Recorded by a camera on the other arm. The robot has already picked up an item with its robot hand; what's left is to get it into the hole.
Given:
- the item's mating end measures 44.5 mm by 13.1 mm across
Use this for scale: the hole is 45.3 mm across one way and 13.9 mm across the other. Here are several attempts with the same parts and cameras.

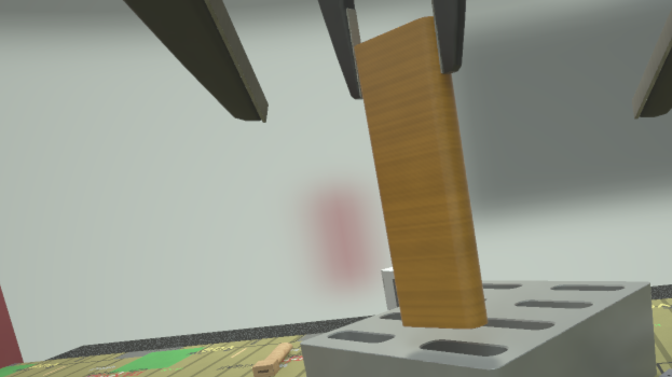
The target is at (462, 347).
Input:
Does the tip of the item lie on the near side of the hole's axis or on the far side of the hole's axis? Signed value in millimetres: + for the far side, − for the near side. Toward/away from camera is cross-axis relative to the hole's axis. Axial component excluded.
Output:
+1.9
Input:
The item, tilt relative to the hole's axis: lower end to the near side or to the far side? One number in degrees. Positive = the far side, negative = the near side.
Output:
-1
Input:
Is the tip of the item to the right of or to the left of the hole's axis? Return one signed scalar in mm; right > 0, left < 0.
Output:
-6.7
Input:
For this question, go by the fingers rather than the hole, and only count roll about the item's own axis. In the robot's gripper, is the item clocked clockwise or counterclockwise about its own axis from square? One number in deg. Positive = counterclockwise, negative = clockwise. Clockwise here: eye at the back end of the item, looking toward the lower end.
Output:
0

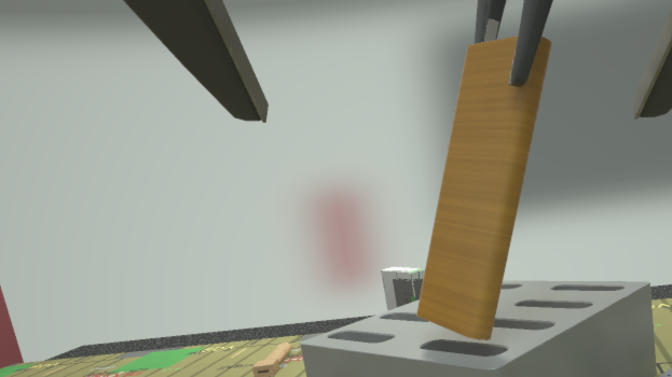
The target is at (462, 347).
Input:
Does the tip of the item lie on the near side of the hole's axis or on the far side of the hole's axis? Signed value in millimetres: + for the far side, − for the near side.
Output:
+3.0
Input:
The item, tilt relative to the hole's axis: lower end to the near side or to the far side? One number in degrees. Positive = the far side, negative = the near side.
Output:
-4
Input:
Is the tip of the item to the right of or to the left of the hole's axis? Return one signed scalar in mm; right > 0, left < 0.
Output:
-3.3
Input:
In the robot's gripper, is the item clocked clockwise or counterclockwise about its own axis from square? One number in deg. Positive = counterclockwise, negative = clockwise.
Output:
+21

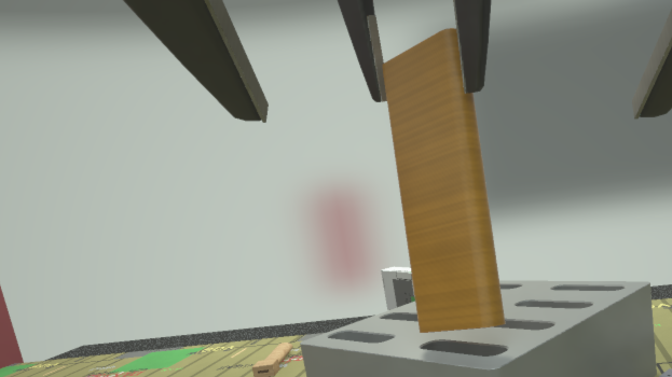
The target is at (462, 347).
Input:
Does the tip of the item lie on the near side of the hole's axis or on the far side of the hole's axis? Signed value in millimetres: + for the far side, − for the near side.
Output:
-2.9
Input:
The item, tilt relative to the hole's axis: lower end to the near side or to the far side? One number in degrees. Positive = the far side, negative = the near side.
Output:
-11
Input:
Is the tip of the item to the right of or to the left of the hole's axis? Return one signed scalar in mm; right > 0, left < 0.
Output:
+0.5
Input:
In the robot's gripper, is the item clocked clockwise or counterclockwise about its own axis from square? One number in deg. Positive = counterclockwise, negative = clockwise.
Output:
-2

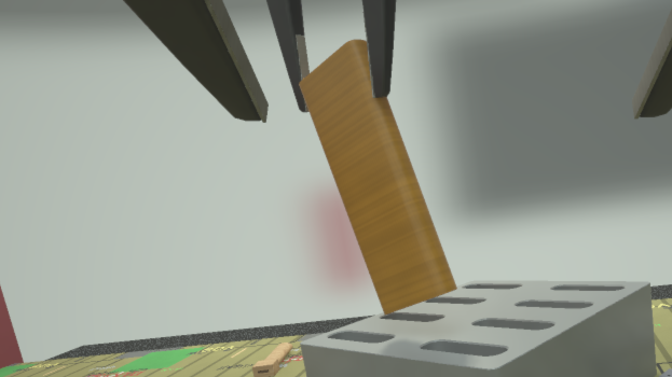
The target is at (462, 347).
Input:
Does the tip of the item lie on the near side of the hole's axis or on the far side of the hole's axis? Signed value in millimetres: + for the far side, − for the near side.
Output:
+27.9
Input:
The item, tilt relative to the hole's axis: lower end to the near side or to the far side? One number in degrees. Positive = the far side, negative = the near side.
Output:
-10
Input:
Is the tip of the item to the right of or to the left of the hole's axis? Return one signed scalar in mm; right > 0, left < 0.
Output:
-16.4
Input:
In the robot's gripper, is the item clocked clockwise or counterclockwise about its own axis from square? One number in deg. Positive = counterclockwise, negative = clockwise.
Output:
+5

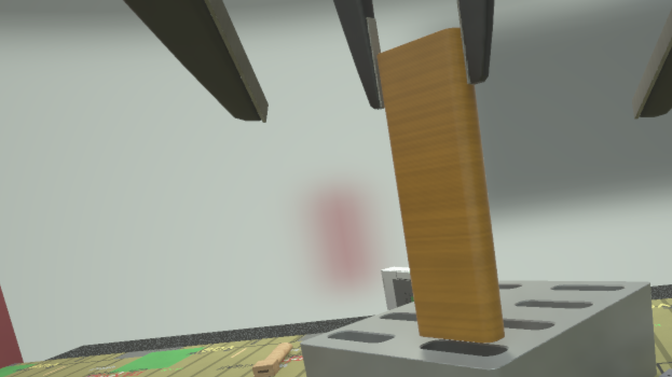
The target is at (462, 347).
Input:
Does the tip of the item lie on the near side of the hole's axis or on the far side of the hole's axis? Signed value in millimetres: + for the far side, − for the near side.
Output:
-0.2
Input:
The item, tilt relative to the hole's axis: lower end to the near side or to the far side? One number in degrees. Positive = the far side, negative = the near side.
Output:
0
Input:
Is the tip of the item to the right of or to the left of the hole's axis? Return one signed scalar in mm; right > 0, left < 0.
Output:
-0.1
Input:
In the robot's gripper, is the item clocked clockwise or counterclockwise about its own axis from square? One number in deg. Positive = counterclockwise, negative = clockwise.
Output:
-5

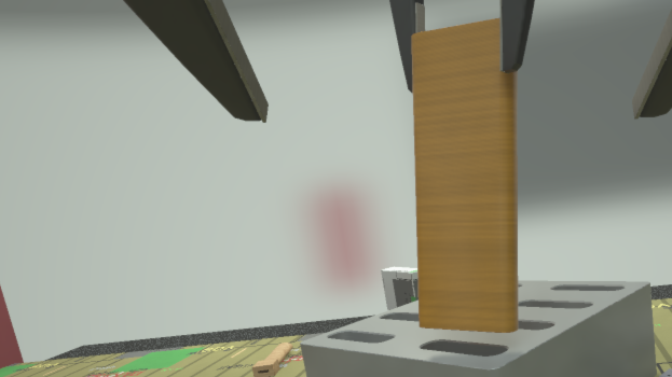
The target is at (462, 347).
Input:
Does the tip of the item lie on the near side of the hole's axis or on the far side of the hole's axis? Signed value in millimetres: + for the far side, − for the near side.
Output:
-6.0
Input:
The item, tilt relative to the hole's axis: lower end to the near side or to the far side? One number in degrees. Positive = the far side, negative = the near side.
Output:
-4
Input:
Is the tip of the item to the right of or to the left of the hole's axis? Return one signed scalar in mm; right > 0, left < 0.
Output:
+3.4
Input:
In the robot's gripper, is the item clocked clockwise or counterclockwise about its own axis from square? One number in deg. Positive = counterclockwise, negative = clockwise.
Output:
+17

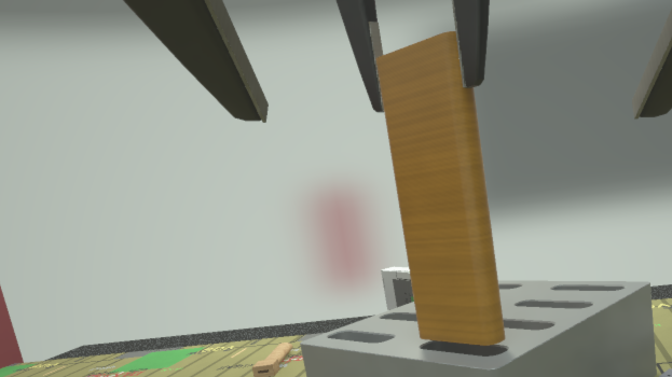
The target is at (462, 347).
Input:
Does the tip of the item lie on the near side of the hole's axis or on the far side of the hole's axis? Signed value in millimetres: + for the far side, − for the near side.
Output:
0.0
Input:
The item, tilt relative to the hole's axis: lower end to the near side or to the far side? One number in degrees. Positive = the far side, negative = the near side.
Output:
0
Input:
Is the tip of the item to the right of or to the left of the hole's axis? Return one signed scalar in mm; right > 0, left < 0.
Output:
0.0
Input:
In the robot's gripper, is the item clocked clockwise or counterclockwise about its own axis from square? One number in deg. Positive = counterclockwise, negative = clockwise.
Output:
0

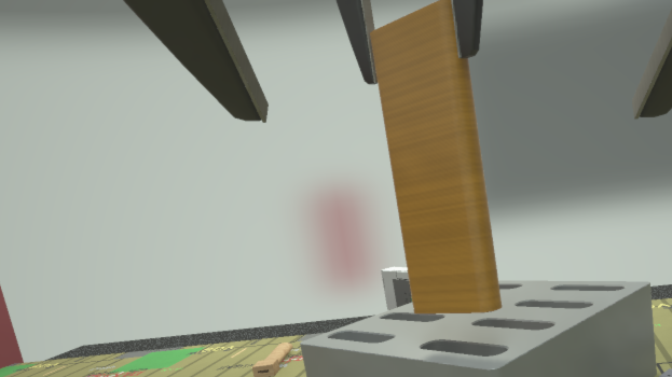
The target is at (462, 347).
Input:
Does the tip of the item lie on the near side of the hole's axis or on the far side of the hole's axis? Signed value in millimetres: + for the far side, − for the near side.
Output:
+0.2
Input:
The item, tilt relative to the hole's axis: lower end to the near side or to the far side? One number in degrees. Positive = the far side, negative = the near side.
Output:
-4
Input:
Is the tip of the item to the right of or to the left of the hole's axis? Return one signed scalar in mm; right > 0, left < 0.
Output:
-0.2
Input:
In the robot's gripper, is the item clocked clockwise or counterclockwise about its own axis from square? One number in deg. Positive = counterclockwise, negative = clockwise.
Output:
0
